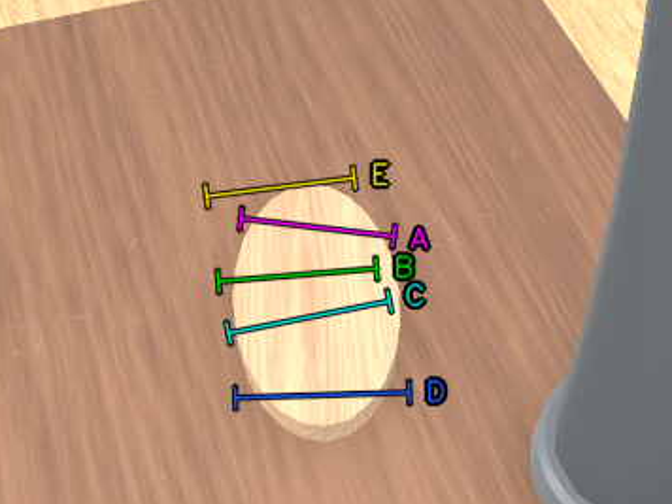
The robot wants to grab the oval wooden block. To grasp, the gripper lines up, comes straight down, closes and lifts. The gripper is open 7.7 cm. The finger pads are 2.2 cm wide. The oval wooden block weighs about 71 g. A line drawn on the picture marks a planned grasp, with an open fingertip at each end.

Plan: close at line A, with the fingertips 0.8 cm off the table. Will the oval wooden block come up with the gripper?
Yes
